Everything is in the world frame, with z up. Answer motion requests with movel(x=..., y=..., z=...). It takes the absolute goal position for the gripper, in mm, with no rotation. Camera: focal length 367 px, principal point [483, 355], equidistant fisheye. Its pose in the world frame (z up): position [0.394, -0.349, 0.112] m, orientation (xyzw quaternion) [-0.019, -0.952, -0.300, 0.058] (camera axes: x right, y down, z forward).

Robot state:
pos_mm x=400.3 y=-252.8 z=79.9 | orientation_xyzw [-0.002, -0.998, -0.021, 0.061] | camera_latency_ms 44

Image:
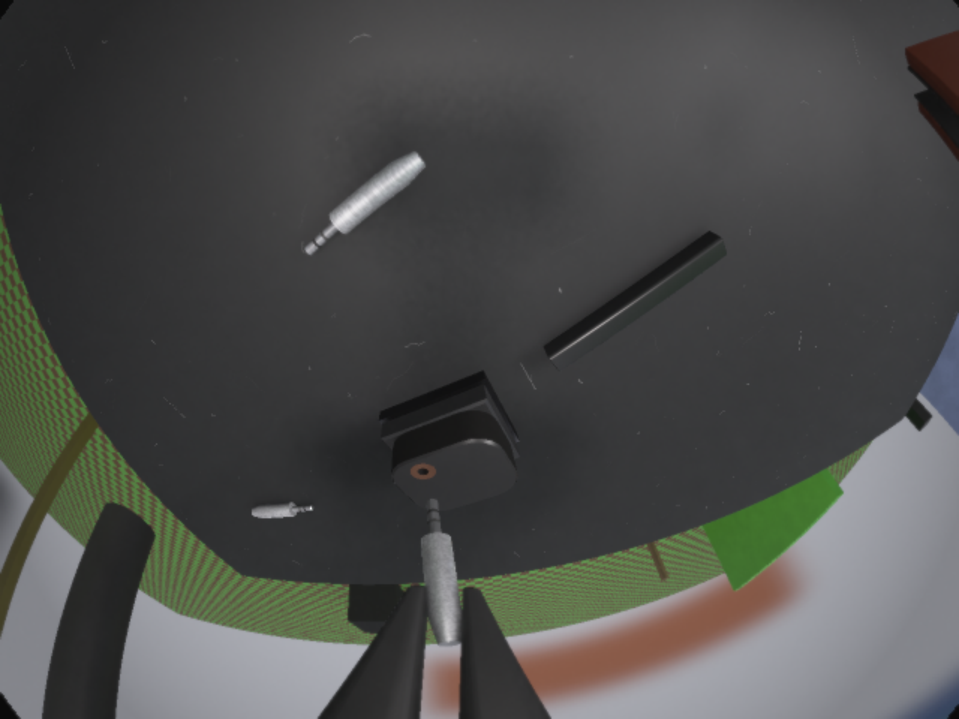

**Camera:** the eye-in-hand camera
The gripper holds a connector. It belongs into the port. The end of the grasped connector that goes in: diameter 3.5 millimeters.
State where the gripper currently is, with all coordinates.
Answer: x=400.3 y=-252.8 z=79.9
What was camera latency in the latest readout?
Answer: 44 ms
